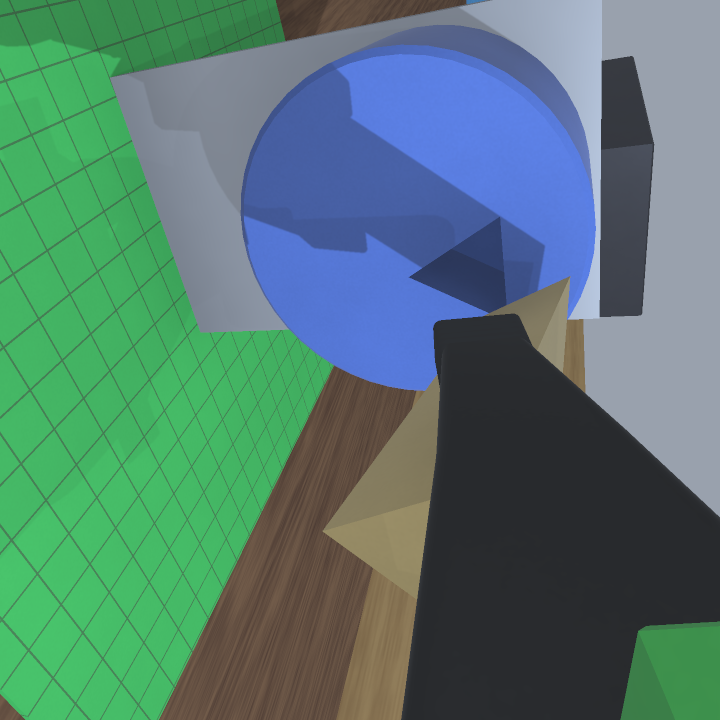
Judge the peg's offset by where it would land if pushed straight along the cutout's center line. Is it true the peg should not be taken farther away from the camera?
Yes

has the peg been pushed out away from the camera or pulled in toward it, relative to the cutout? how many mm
pushed out away from the camera, 6 mm

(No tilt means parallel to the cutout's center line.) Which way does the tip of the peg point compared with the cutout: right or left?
Right

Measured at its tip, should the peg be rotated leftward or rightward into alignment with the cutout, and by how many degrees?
Leftward, 9°

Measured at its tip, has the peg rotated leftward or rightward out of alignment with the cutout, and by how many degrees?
Rightward, 9°

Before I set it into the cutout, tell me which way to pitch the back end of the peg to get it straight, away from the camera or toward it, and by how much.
Away from the camera by 7°

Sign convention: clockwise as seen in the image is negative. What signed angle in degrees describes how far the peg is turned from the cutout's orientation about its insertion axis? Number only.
-5

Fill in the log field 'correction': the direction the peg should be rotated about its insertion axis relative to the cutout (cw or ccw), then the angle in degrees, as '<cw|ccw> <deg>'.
ccw 5

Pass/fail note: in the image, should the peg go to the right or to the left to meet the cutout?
To the left
